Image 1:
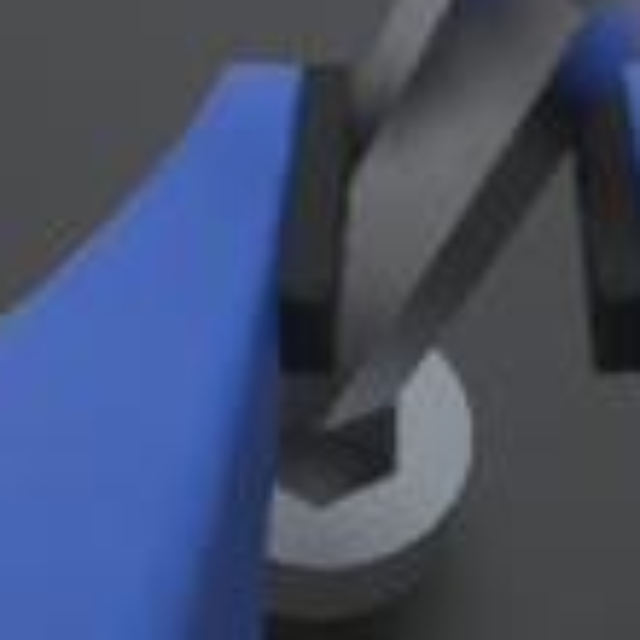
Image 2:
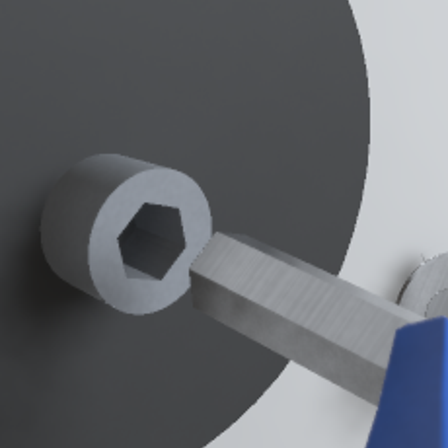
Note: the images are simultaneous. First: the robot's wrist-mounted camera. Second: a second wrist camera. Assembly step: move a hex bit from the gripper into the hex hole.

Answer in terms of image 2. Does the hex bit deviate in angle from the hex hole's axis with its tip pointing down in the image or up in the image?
up
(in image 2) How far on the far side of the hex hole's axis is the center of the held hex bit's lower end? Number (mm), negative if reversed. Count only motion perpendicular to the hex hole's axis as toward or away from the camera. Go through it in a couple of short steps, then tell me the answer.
Image 2: tip at [215, 268], hex hole at [152, 242]
Image 1: tip at [316, 359], hex hole at [321, 430]
Let g be the gap along the axis, d the offset away from image 2's camera, and s the offset downward in image 2
s ≈ 0.1 mm
In image 2 it looks 7.2 mm out along the axis: 0.6 g + 0.8 d = 7.2
In image 1 it looks -0.7 mm across the axis (right is positive): 0.92 d + 0.4 s = -0.7
Solving: g = 13.1 mm, d = -0.8 mm
So: -0.8
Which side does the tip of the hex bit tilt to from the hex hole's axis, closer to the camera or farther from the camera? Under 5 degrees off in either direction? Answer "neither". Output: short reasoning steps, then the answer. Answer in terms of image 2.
If it were straight, the hex bit would be seen about 42° from end-on
It's seen about 51° from end-on
Its tail end leans 51 - 42 = 9° farther from the camera, so its tip points closer to the camera
So: closer
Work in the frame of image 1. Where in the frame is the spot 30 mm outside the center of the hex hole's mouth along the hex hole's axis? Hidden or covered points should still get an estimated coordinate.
[346, 230]
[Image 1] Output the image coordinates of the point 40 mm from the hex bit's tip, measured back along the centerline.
[517, 20]
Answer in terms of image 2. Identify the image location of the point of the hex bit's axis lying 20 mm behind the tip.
[368, 344]
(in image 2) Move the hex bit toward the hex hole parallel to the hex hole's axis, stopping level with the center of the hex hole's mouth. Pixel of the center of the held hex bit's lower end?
[147, 240]
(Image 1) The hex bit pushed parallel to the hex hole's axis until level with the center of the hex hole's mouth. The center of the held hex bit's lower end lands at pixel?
[307, 435]
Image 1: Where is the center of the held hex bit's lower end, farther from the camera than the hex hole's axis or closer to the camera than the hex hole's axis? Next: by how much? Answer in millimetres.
closer, 0.4 mm
